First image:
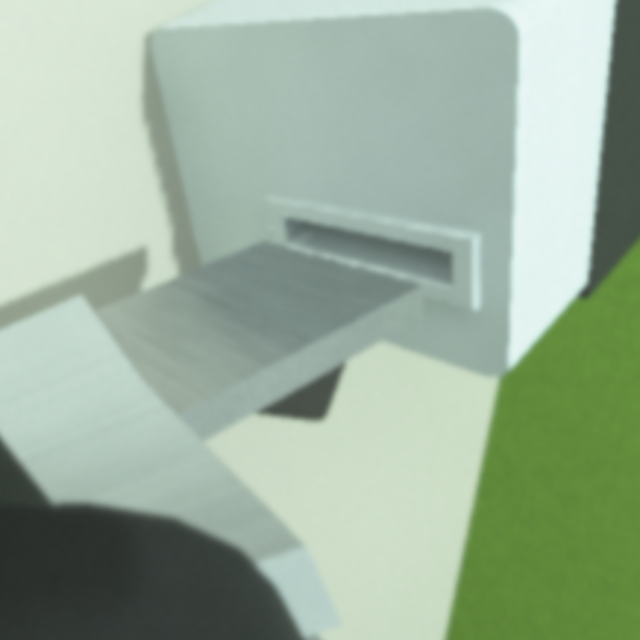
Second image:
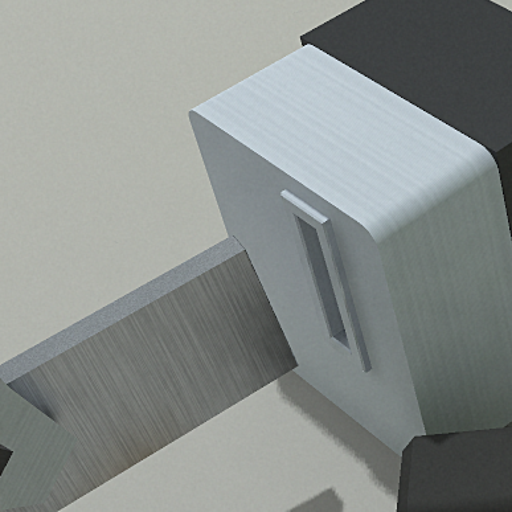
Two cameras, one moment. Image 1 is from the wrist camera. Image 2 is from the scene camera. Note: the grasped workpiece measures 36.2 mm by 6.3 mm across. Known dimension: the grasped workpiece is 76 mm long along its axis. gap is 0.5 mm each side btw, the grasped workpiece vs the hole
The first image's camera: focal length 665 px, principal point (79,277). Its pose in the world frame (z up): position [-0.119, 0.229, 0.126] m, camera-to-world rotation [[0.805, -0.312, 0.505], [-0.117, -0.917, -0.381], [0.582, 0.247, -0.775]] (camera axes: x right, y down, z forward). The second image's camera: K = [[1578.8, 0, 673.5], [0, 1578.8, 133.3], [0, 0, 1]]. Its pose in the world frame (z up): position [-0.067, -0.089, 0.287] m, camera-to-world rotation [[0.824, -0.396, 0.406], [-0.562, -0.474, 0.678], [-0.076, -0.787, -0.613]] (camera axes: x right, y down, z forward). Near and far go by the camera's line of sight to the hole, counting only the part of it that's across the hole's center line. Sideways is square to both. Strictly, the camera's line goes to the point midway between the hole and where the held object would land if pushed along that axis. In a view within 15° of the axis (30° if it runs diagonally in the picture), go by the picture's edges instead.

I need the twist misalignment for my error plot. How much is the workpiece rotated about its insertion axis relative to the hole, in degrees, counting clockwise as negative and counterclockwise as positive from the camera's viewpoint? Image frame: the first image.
2°
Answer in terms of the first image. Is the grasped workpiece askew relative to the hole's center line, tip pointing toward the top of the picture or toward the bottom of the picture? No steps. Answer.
down
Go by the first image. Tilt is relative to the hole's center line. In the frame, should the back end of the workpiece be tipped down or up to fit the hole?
down
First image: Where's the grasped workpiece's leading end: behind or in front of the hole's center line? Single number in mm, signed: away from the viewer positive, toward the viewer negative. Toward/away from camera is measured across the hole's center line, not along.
-4
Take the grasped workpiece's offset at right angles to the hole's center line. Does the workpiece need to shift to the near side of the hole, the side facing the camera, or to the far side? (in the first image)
far
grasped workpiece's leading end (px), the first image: (335,275)
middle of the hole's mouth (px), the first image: (359,248)
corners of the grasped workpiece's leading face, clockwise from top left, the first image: (264,240), (424,284), (422,318), (266,267)
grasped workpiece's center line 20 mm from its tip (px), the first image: (258,311)
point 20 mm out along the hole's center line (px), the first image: (297,298)
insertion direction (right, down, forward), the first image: [0.76, -0.50, 0.41]
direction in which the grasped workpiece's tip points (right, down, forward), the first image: [0.84, -0.33, 0.42]
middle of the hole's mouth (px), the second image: (323,285)
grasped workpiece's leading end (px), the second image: (267,301)
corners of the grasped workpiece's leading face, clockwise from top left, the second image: (233,234), (245,249), (298,365), (286,350)
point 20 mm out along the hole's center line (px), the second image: (248,336)
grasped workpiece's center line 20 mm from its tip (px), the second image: (182,350)
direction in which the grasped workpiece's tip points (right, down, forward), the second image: [0.79, -0.48, 0.38]
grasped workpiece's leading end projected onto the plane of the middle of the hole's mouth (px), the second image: (314,270)
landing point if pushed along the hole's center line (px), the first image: (373,243)
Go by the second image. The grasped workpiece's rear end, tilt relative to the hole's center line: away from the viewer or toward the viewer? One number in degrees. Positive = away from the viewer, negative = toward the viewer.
10
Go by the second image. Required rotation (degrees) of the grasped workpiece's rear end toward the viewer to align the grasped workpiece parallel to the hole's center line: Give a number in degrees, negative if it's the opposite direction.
10
